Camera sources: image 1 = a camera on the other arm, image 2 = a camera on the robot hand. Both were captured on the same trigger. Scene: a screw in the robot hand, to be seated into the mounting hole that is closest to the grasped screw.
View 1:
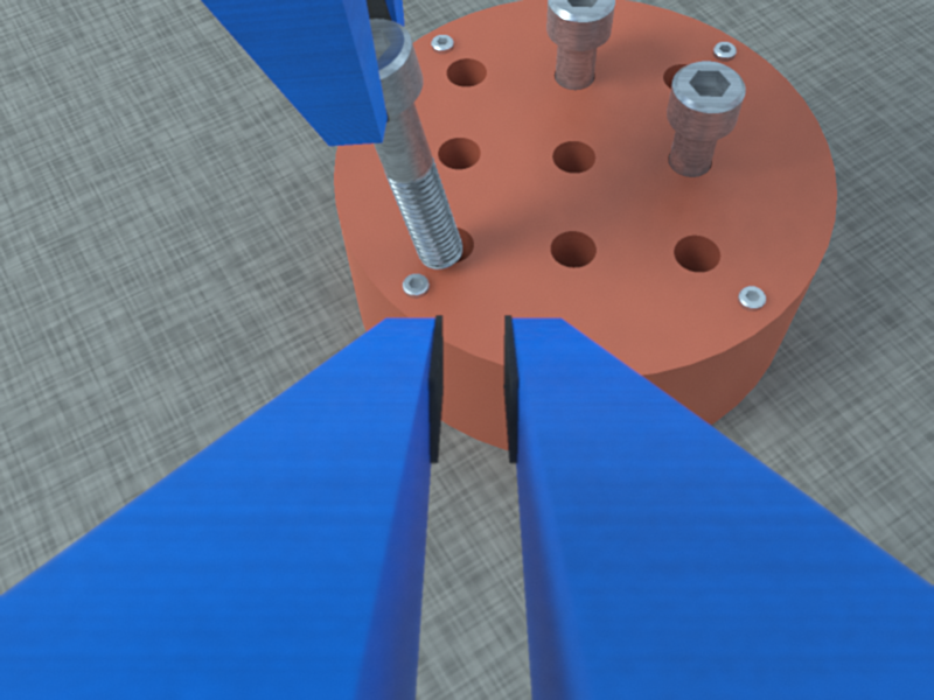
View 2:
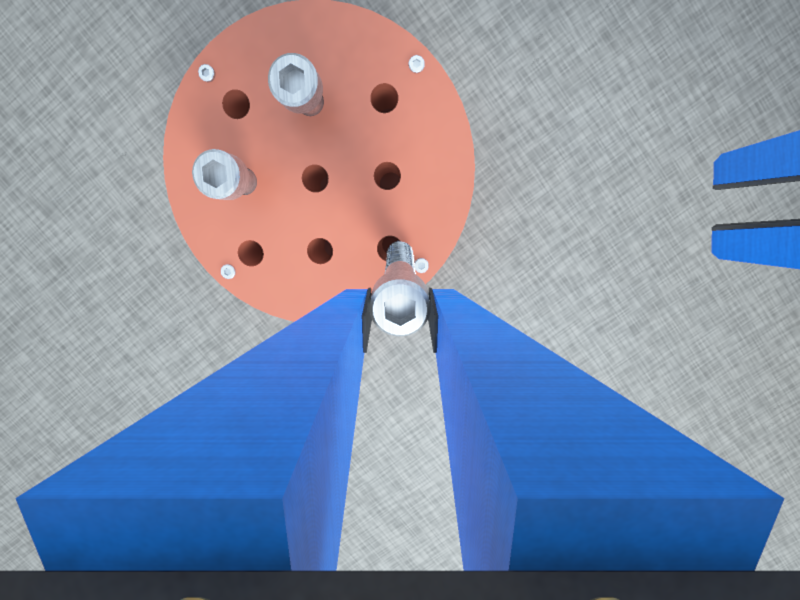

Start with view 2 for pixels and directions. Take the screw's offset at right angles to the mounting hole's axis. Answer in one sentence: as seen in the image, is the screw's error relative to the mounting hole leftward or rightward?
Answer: Its error is rightward.

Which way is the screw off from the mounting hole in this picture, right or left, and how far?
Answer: Right, 5 mm

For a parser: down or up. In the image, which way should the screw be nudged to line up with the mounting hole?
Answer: up

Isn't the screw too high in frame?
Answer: No

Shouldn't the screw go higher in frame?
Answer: Yes

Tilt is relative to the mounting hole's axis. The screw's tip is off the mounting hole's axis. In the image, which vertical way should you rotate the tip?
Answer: Down
